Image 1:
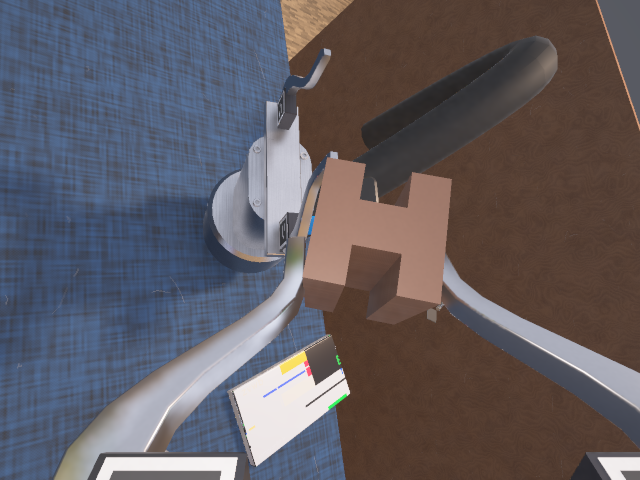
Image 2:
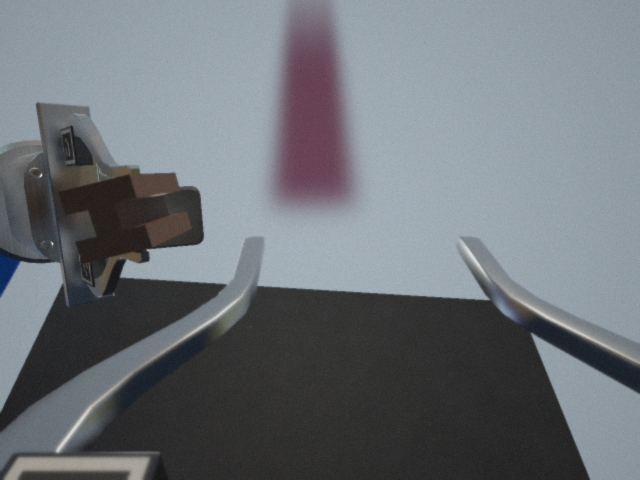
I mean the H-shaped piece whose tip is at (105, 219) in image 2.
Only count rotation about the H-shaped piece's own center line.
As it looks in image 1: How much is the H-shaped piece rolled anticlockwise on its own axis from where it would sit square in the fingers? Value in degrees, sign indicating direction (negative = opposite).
-11
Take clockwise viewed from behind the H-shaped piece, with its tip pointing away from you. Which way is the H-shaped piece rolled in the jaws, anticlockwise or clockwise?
Clockwise
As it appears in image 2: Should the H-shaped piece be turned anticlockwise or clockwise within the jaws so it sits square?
Clockwise
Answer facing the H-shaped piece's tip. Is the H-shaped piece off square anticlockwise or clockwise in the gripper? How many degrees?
Anticlockwise, 11°
